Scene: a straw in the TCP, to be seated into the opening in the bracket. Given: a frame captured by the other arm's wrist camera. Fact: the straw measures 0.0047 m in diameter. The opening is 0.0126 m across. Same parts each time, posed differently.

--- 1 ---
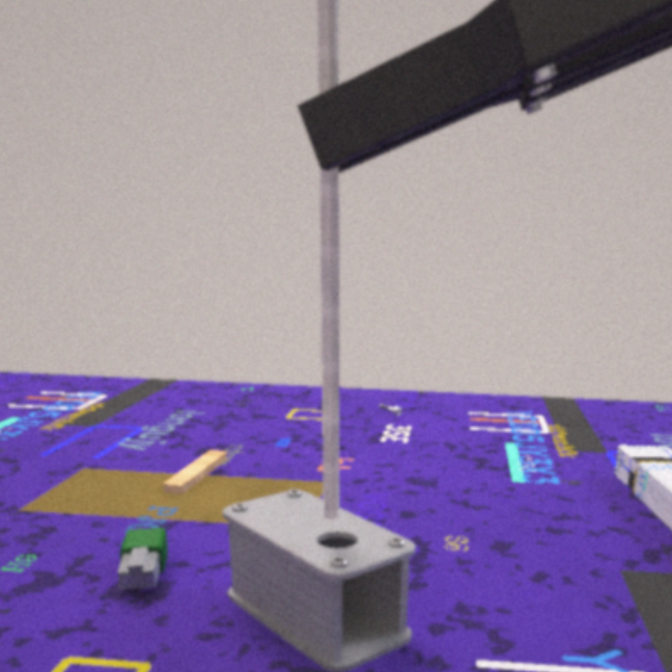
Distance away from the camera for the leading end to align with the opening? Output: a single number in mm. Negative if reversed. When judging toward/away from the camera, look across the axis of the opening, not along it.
1.3
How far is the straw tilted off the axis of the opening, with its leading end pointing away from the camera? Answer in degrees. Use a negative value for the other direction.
0.2

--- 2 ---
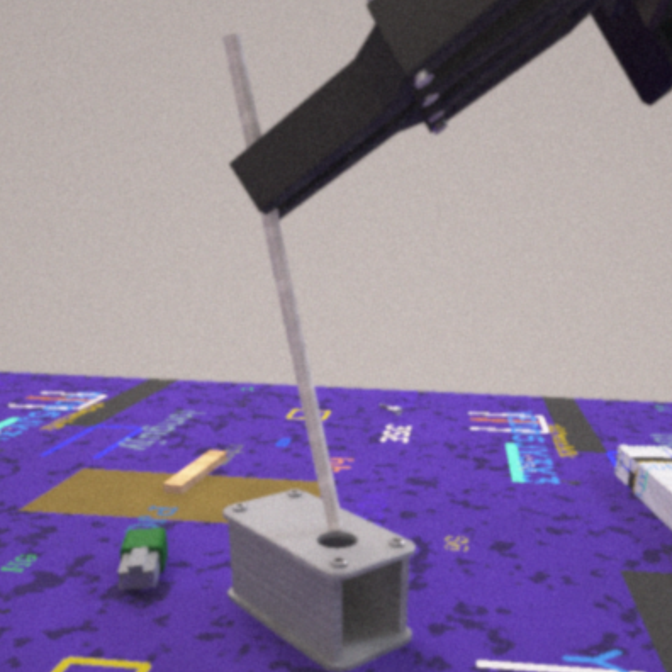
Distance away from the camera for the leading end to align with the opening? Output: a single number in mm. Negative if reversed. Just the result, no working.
-7.3
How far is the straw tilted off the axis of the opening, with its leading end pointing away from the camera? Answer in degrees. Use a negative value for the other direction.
-8.8

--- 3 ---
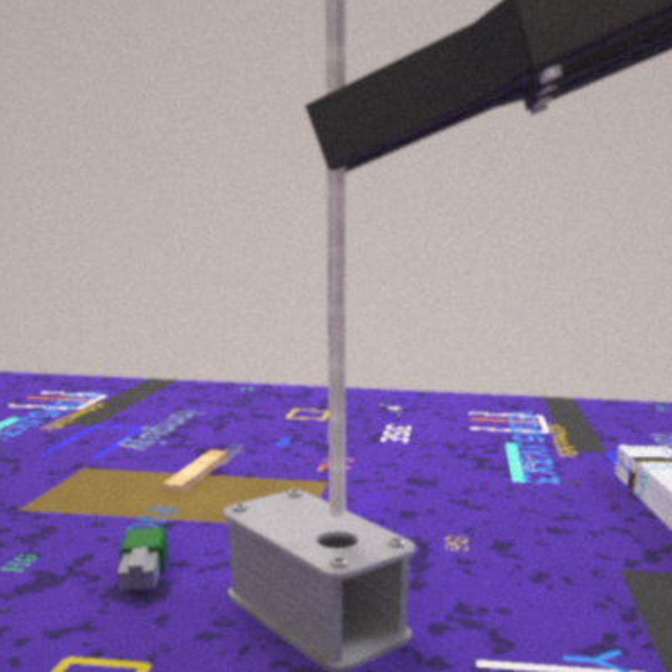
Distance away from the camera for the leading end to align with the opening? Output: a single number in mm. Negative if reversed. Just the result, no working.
0.0
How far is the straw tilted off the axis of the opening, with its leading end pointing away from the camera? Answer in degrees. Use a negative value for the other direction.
0.0

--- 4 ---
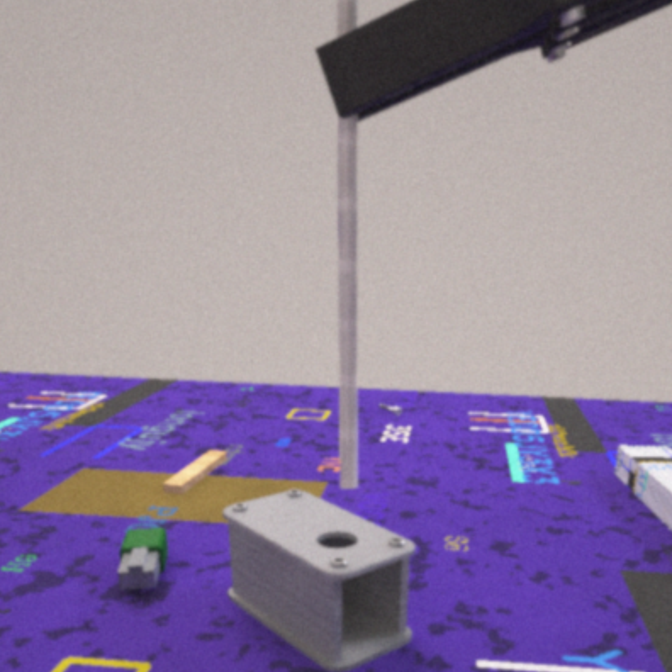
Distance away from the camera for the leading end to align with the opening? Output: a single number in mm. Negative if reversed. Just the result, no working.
7.8
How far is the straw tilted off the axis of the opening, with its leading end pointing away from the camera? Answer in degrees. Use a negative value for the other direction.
-3.6

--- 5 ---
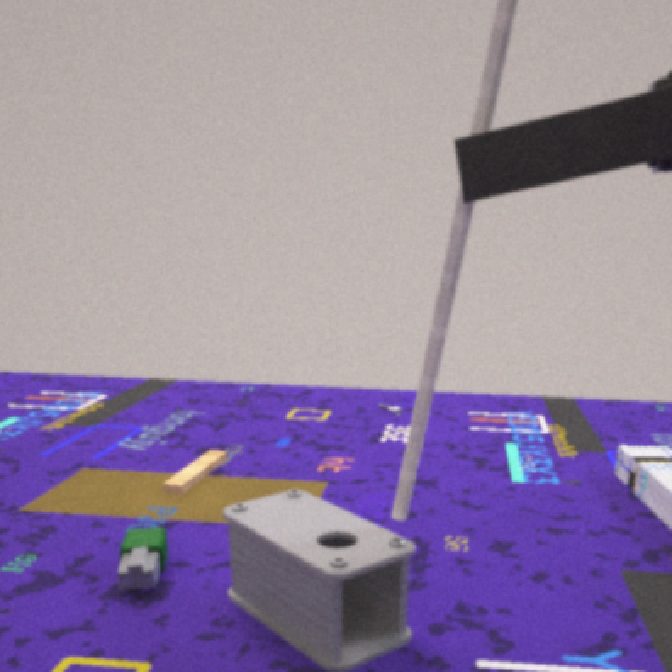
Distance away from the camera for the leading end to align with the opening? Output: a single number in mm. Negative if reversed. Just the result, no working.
-9.5
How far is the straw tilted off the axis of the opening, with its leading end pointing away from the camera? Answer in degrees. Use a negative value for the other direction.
4.6

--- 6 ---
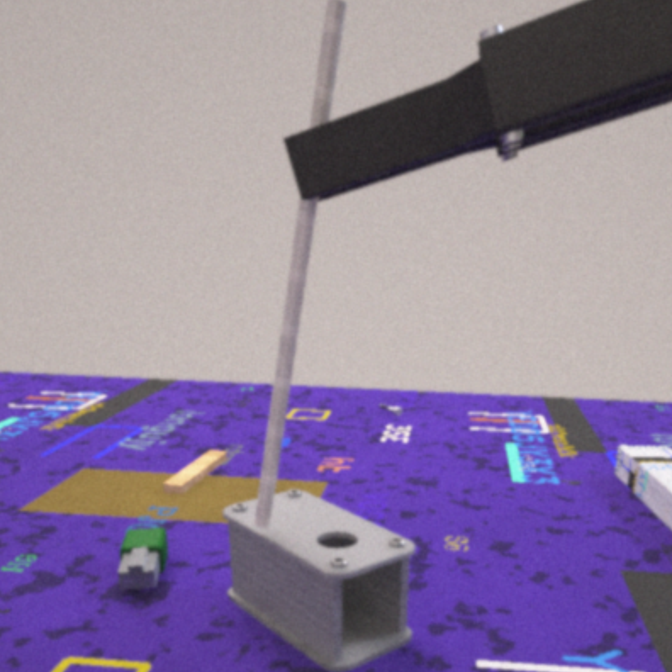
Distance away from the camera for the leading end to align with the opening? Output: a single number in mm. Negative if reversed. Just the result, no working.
-5.8
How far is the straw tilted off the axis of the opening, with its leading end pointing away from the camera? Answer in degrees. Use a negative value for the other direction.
-0.8

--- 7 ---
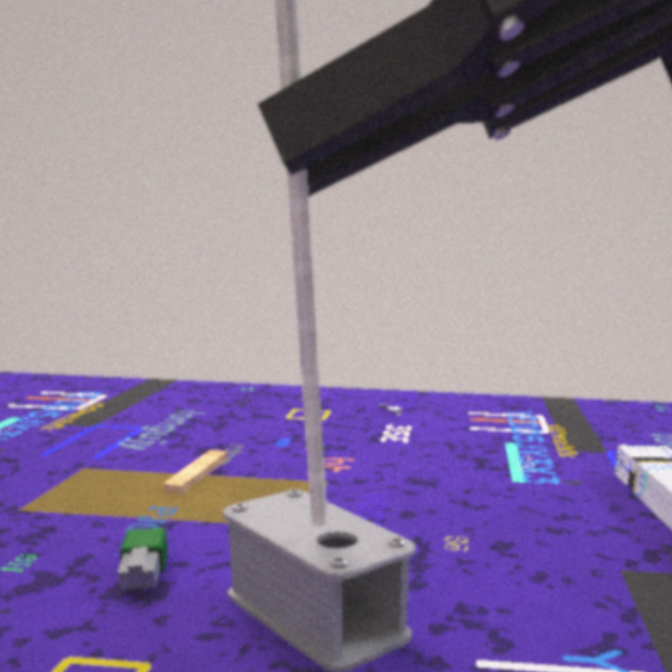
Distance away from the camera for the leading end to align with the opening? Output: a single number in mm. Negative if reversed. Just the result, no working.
-1.1
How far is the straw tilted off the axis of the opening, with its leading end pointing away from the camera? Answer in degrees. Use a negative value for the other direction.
4.9

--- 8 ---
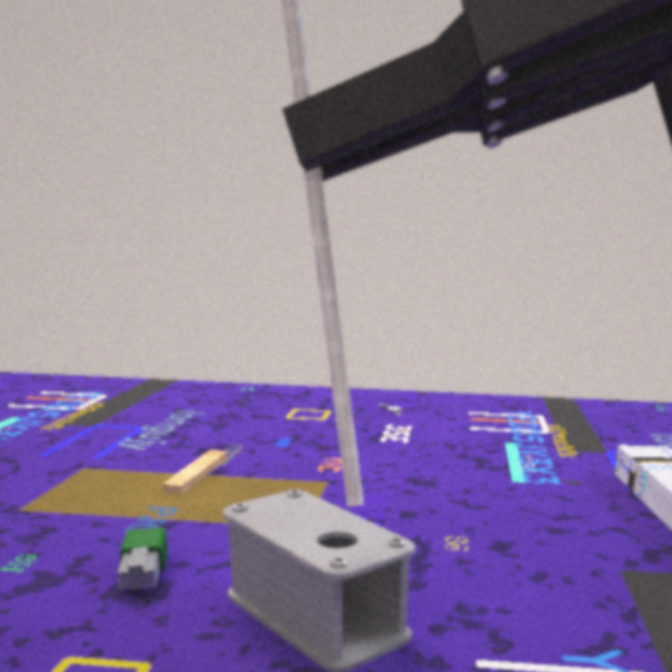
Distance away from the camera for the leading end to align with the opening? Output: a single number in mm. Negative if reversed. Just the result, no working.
6.1
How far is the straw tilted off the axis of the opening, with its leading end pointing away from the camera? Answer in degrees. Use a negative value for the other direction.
-16.3
